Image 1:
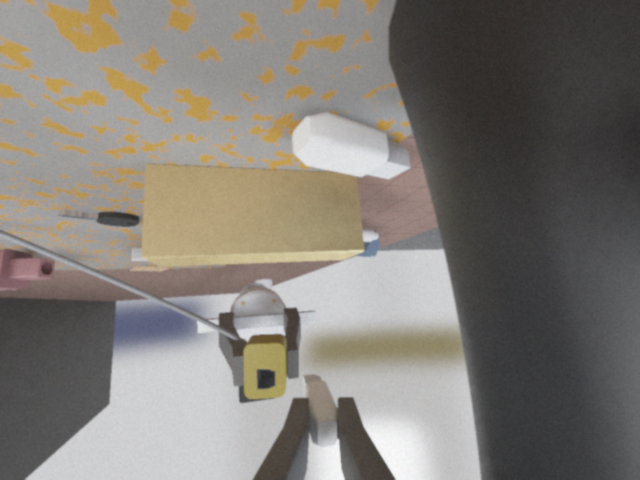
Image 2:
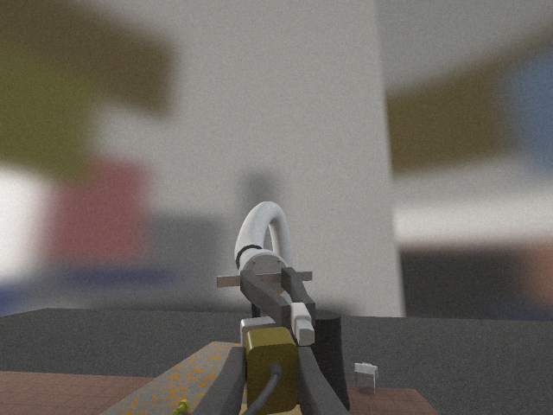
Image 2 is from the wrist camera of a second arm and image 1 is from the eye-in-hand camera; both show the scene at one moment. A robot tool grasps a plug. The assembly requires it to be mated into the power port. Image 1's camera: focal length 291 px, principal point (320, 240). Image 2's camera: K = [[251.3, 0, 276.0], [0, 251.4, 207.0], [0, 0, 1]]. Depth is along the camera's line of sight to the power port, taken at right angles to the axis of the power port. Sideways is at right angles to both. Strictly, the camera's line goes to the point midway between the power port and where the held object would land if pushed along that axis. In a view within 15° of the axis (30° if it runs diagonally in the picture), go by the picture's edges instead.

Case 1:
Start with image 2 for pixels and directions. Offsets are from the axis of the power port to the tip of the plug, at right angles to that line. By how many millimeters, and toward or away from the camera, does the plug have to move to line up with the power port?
17.0 mm toward the camera.
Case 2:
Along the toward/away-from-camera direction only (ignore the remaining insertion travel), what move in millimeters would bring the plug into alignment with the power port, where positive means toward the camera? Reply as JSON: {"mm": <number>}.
{"mm": 17.0}
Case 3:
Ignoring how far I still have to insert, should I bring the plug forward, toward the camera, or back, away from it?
I should bring it forward.
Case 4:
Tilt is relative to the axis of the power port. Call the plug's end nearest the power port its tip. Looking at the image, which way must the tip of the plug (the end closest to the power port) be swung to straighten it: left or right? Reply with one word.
right
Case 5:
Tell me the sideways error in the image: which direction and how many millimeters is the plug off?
Right, 26.2 mm
